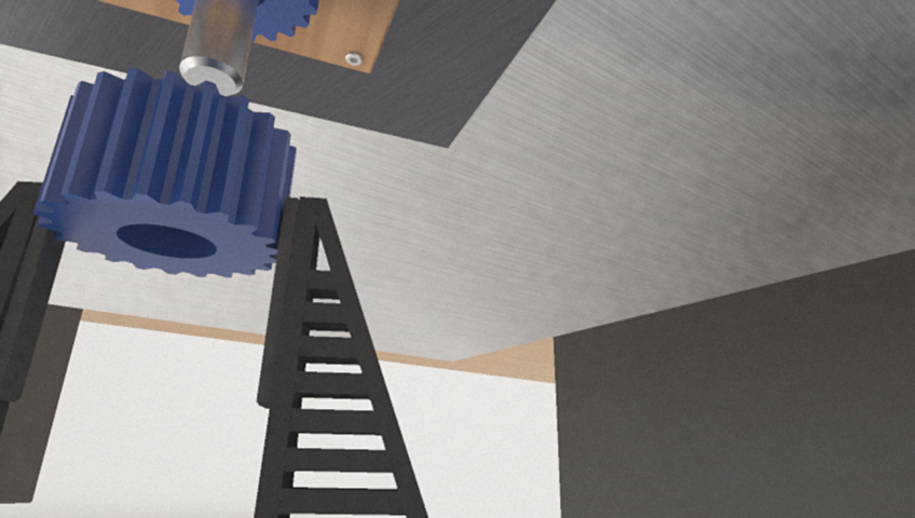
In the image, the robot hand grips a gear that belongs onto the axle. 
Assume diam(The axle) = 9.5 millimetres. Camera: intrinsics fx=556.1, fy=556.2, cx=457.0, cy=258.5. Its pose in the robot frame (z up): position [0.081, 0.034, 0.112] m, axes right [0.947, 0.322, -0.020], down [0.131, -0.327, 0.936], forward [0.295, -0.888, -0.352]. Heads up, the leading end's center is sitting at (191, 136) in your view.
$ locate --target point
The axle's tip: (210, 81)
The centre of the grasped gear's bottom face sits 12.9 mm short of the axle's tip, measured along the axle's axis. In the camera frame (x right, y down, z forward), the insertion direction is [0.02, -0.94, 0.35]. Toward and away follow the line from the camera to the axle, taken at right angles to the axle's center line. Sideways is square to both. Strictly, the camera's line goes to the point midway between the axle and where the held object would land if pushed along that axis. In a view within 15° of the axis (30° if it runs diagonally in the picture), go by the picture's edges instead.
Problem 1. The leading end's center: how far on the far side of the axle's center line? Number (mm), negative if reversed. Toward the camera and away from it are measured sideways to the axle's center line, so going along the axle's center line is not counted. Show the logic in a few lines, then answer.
Leading end at (191, 136), axle at (210, 81)
Gap along the axis ≈ 12.9 mm
Pushed straight on, it lands at (207, 64)
Its miss has a component of 15.4 px toward the camera
Scale that way ≈ 3.73 px/mm
Offset = 15.4 / 3.73 = 4.1 mm
Final answer: -4.1

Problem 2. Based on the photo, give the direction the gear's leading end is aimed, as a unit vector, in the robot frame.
[0.00, 0.00, -1.00]

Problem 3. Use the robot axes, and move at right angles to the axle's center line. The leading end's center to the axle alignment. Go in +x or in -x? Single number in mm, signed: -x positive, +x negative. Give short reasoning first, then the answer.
Move right ≈ 1.0 mm, along [0.98, -0.18, 0.00]
Move away from the camera ≈ 4.1 mm, along [-0.18, -0.98, 0.00]
x: 1.0 × 0.98 + 4.1 × -0.18 = 0.2 mm
Final answer: -0.2

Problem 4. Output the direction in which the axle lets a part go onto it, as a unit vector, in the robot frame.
[0.00, 0.00, -1.00]

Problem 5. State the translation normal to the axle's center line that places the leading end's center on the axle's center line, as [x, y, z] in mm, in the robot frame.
[0.2, -4.2, 0.0]

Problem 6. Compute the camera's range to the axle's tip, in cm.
10.2 cm
